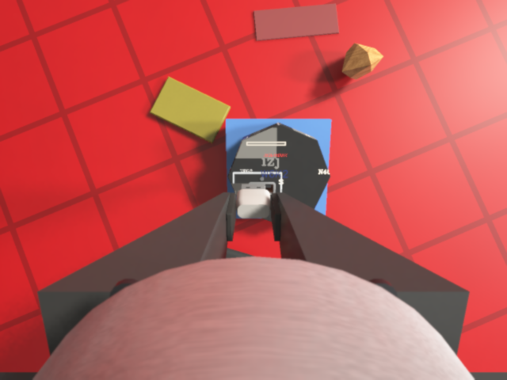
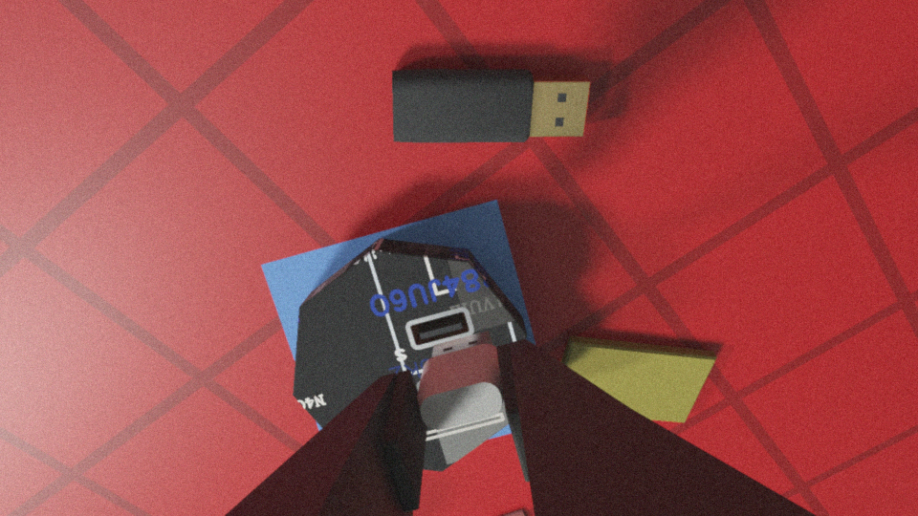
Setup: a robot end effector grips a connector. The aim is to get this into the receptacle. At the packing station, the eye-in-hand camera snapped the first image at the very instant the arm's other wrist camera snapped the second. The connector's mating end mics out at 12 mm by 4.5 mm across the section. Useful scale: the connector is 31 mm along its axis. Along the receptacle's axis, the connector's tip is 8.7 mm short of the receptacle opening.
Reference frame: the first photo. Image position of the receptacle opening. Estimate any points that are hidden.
[262, 188]
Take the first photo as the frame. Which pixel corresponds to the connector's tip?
[253, 188]
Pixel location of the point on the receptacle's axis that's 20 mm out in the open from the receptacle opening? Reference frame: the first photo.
[262, 199]
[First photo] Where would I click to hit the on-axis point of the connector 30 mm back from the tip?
[253, 210]
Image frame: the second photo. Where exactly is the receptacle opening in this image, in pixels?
[439, 328]
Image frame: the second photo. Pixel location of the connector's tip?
[463, 347]
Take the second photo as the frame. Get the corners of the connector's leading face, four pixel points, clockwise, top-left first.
[433, 344], [488, 330], [494, 350], [439, 364]
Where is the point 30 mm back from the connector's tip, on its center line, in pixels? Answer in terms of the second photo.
[461, 402]
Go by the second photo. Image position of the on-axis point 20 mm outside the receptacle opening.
[436, 361]
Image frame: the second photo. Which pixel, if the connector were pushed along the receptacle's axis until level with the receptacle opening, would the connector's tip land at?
[463, 334]
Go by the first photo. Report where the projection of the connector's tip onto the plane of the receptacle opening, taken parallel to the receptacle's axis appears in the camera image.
[253, 183]
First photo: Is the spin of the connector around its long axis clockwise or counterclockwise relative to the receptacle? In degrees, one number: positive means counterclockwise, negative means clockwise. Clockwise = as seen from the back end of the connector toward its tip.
0.0
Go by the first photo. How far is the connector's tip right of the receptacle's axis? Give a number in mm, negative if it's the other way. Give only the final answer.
-4.6
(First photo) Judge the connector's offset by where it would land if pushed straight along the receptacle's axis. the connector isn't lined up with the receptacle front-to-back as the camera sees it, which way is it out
forward, toward the camera
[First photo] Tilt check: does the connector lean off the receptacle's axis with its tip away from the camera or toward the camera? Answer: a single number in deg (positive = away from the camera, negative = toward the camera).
-2.2
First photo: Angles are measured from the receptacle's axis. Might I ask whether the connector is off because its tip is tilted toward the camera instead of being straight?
Yes
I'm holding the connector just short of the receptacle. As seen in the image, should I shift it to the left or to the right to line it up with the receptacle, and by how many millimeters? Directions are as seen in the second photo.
To the left, 5.3 mm
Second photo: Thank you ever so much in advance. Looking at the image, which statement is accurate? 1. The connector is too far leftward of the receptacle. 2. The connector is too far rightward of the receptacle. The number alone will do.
2
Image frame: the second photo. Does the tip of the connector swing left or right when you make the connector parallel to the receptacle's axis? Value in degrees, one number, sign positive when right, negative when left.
-1.1
